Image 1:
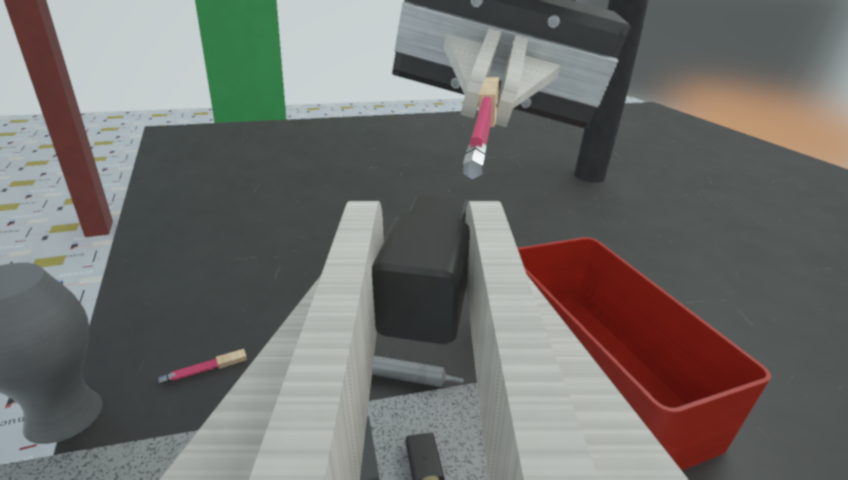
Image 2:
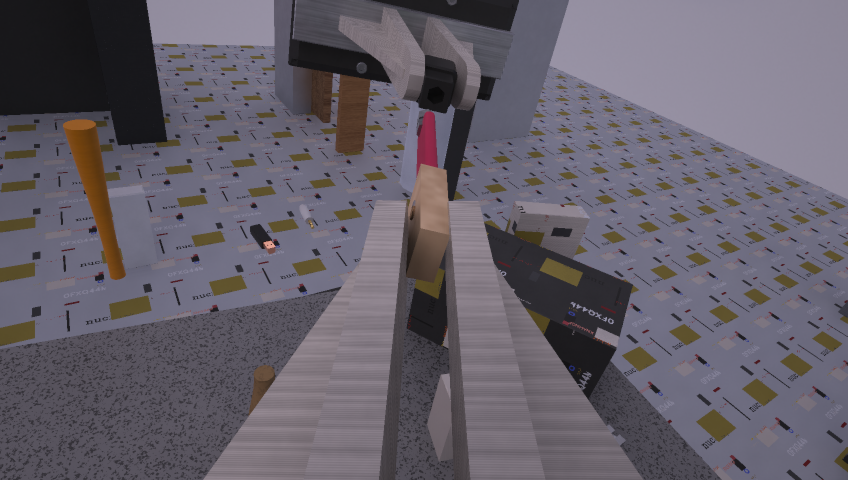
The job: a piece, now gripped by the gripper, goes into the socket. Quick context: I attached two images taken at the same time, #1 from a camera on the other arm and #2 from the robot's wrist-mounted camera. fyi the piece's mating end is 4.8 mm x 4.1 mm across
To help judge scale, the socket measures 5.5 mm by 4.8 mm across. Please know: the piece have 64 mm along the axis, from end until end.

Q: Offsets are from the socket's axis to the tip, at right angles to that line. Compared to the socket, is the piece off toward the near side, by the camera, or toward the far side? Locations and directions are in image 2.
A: Toward the near side, 1 mm.
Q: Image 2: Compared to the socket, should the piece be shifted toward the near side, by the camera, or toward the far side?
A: Toward the far side, 1 mm.
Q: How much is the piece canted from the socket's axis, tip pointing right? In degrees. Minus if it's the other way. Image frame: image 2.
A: -1
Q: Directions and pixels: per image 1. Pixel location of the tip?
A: [472, 169]
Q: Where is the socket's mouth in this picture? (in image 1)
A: [441, 220]
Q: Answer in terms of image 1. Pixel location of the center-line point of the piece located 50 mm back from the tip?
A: [488, 103]
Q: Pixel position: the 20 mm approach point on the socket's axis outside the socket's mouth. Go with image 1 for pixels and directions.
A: [457, 174]
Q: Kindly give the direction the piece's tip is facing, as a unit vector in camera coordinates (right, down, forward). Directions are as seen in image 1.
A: [-0.18, 0.52, -0.83]
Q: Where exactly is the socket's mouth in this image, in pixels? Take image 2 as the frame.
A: [435, 95]
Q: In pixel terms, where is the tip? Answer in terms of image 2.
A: [425, 117]
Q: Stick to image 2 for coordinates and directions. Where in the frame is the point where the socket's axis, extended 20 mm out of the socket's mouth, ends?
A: [436, 116]
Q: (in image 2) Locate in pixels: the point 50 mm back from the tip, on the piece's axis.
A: [426, 209]
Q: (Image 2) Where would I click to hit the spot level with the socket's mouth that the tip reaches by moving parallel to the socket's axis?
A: [426, 93]
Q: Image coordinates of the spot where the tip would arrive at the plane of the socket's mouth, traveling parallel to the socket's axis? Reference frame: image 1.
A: [458, 222]
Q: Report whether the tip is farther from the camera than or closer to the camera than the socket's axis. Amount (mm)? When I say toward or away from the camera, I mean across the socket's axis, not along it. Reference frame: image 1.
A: Closer, 1 mm
